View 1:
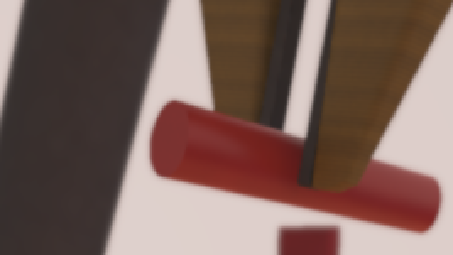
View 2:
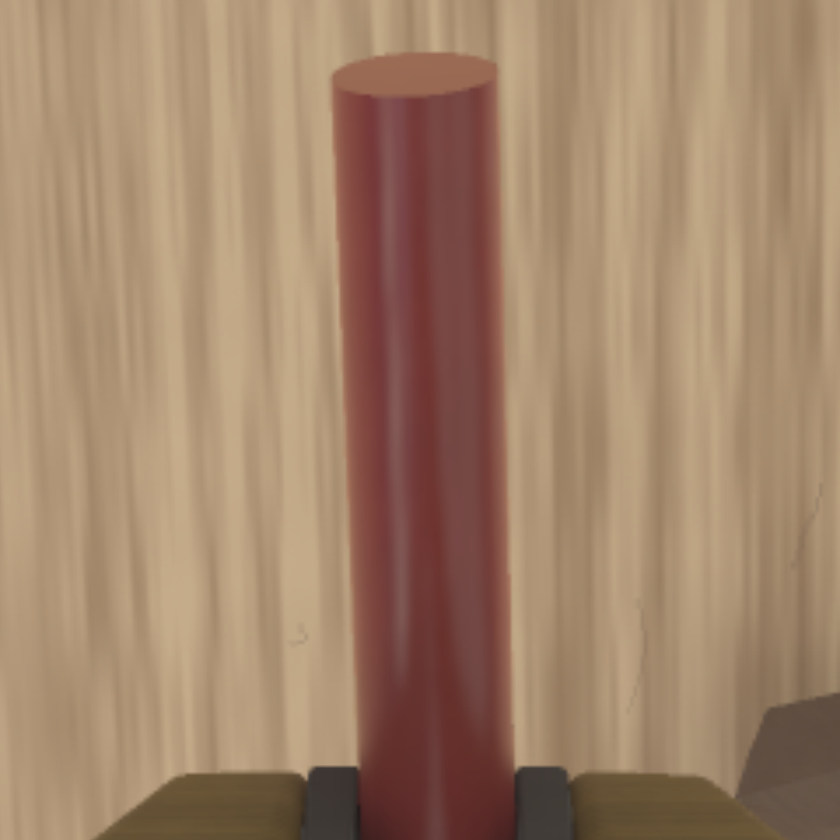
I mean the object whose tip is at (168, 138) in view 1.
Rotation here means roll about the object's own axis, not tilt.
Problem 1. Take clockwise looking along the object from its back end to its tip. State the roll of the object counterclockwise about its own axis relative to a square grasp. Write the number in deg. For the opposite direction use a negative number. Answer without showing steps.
0
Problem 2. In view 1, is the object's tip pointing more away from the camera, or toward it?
Toward
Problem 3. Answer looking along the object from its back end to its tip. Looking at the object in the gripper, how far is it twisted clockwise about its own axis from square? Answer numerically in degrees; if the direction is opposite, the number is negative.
0
